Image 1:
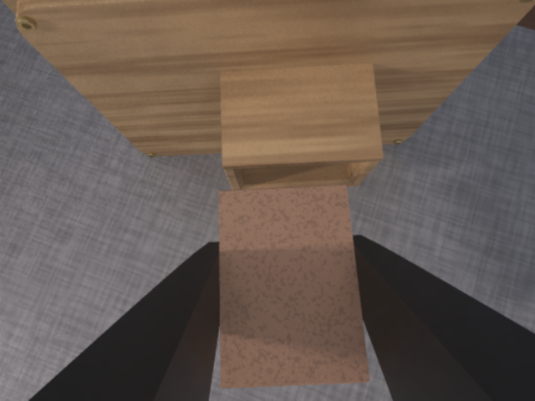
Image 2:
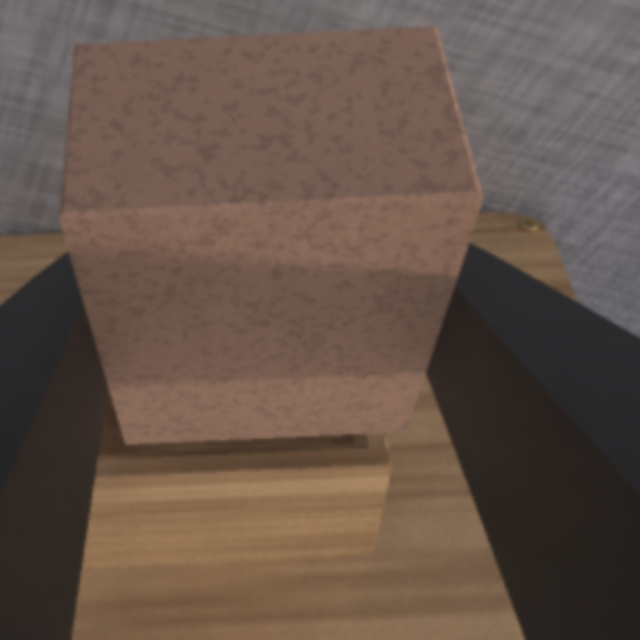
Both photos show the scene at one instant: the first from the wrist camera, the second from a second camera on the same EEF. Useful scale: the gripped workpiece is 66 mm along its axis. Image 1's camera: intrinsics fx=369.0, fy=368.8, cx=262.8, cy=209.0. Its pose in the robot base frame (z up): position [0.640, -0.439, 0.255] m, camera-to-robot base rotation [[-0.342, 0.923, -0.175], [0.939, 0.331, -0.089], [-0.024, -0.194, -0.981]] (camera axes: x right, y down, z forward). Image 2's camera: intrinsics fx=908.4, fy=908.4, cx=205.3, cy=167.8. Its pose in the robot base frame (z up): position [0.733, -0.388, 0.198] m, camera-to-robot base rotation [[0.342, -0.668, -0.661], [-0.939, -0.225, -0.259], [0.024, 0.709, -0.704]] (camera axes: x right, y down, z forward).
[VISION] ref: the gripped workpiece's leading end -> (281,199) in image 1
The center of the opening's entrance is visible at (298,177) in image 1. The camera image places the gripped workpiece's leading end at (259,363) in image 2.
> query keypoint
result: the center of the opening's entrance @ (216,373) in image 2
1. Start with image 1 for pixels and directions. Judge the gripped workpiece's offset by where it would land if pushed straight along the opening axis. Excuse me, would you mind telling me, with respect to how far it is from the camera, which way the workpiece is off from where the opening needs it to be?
Too near the camera
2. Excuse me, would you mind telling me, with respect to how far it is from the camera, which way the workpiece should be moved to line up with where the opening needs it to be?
Farther from the camera
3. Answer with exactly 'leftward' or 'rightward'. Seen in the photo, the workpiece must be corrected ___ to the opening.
rightward
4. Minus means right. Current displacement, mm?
7.5 mm
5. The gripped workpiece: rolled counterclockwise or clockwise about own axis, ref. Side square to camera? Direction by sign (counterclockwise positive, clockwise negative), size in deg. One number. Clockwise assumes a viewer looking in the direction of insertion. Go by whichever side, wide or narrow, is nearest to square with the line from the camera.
-2
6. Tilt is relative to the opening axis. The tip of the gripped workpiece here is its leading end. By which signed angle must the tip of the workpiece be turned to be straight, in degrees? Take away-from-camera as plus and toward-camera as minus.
-6°
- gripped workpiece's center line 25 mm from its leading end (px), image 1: (285,261)
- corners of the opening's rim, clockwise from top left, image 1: (238,170), (364,163), (349,183), (244,189)
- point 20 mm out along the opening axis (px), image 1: (302,224)
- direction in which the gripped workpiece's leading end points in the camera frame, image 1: [-0.04, -0.95, 0.31]
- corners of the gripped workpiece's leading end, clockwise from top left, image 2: (132,304), (378,292), (401,429), (129,442)
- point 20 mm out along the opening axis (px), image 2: (212,309)
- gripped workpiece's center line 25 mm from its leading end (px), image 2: (260,291)
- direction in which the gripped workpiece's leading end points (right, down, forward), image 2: [0.04, 0.62, 0.78]
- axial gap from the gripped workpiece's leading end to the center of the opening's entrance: 0.0100 m
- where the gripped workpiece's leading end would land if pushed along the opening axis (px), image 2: (260,393)
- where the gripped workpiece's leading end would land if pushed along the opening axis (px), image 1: (280,175)
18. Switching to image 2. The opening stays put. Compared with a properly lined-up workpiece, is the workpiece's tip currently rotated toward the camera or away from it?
The tip is rotated 6° away from the camera.
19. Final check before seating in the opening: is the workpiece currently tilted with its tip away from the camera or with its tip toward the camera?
It is tilted with its tip 6° away from the camera.
